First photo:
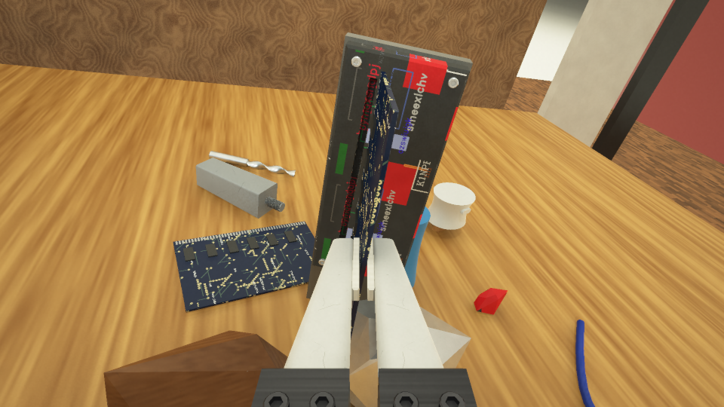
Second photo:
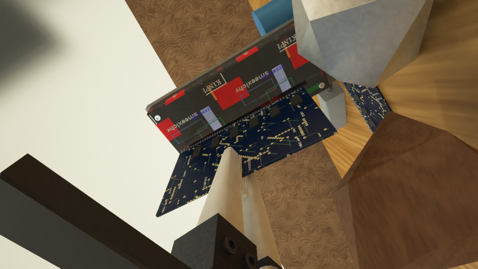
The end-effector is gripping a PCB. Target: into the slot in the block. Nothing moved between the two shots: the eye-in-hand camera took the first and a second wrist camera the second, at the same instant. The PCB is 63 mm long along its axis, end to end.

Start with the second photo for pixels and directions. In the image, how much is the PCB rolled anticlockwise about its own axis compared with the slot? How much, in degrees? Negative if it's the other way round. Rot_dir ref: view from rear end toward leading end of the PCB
1
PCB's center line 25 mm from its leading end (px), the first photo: [363, 207]
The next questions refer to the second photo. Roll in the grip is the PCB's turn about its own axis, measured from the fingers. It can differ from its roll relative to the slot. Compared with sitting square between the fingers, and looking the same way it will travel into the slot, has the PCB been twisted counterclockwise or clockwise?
clockwise
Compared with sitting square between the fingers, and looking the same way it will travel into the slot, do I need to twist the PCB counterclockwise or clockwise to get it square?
counterclockwise
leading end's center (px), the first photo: [363, 181]
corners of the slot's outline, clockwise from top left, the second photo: [190, 144], [305, 80], [306, 83], [192, 147]
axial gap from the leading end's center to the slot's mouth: 12.0 mm
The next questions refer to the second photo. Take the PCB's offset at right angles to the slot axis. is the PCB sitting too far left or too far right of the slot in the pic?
too far left
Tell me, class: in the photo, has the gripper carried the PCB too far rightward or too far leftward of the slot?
It has carried it too far leftward.
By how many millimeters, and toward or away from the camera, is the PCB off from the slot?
3.4 mm toward the camera.
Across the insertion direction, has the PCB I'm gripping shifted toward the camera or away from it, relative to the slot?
It has shifted toward the camera.
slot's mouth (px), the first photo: [353, 178]
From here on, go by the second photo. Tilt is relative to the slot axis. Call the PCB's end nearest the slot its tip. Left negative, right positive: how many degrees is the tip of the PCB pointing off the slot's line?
7°
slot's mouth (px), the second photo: [246, 115]
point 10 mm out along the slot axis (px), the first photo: [351, 189]
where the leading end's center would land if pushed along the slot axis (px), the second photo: [236, 114]
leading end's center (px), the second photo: [238, 121]
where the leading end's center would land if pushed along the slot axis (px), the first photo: [365, 169]
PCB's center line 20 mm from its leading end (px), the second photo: [238, 135]
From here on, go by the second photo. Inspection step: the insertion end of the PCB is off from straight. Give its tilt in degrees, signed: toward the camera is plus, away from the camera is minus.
-4°
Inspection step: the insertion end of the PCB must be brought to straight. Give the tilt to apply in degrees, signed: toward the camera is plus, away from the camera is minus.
4°
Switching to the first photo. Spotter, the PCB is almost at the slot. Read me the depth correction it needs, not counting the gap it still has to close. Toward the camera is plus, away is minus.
-6.4 mm
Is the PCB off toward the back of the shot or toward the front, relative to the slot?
Toward the front
